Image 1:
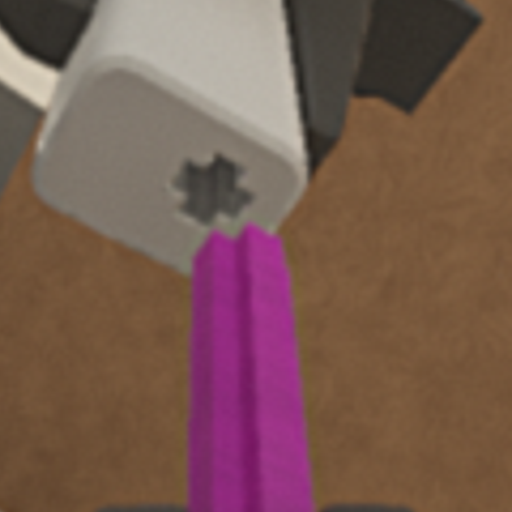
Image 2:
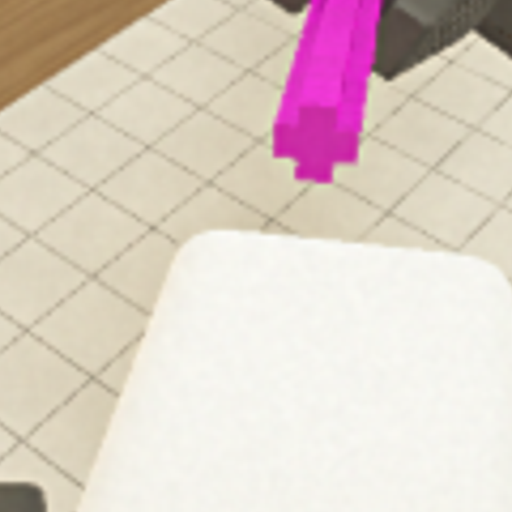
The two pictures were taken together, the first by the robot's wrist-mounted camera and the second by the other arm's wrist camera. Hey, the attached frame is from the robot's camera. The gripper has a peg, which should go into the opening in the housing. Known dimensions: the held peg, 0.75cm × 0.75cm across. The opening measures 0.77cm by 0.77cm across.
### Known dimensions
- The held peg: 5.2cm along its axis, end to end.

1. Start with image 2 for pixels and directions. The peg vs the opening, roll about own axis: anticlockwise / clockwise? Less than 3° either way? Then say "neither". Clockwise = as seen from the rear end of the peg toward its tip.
neither

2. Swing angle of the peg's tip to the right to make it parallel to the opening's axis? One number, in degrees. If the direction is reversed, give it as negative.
-0.1

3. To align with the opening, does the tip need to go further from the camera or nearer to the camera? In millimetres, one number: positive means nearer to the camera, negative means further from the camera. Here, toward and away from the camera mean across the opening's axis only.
-4.8

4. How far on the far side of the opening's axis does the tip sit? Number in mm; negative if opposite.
-4.8

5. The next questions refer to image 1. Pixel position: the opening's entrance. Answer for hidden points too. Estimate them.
(211, 192)

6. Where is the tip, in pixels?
(240, 262)

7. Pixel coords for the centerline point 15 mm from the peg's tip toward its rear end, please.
(245, 373)

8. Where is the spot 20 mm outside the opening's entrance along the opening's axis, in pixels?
(211, 306)

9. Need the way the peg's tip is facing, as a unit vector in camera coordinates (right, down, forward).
[-0.04, -0.62, 0.79]

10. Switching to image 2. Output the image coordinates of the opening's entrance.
(284, 320)

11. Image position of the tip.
(315, 144)

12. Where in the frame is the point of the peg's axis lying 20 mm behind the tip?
(335, 54)

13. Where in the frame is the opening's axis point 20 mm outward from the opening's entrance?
(312, 189)

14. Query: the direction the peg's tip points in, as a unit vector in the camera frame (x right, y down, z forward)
[-0.11, 0.59, -0.80]

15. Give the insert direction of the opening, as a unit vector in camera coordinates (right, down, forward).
[-0.11, 0.59, -0.80]

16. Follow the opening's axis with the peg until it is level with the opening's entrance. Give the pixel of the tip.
(287, 268)

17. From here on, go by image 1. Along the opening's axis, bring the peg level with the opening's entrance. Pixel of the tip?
(236, 155)
